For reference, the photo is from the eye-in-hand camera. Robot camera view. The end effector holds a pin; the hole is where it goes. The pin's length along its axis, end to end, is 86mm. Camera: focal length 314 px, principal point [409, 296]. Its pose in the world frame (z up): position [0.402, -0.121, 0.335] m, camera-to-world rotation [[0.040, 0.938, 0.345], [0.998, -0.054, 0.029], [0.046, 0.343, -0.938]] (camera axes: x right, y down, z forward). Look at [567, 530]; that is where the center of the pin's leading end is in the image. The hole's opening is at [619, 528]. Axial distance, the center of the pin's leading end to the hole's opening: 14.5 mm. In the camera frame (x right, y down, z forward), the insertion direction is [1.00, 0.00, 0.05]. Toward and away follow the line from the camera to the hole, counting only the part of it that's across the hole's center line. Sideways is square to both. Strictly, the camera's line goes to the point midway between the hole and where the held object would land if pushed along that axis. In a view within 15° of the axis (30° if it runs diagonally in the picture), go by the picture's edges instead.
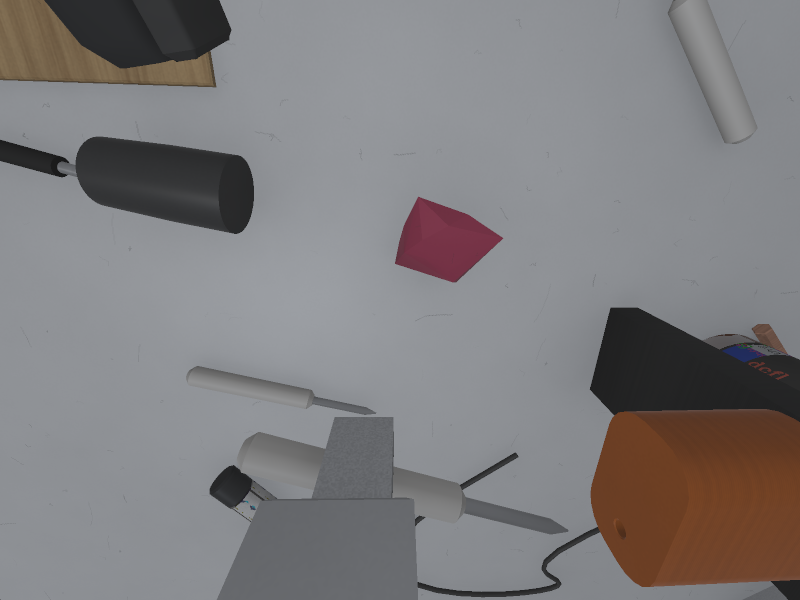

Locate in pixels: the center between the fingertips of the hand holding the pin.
[367, 471]

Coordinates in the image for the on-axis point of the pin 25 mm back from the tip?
[482, 509]

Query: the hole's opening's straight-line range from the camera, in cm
12.0 cm

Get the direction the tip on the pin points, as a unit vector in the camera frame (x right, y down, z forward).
[0.94, 0.31, 0.12]

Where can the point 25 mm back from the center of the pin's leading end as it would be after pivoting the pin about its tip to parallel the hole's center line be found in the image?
[475, 534]

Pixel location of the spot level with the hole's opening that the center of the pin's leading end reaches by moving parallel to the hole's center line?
[619, 528]

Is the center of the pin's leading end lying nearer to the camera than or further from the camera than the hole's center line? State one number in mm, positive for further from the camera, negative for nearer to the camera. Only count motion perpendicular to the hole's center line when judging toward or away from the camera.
0

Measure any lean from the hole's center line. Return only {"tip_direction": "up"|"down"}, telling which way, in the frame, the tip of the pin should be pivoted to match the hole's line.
{"tip_direction": "up"}

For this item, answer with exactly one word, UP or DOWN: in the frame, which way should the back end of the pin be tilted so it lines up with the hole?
DOWN

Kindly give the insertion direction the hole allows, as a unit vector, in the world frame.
[0.06, 1.00, 0.00]

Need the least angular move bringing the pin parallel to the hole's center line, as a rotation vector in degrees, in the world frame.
[-2, 0, 19]

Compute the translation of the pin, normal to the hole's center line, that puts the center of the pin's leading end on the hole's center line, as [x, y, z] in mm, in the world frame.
[0.1, 0.0, -0.1]

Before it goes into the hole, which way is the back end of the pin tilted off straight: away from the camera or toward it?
The back end is tilted 14.9° toward the camera.
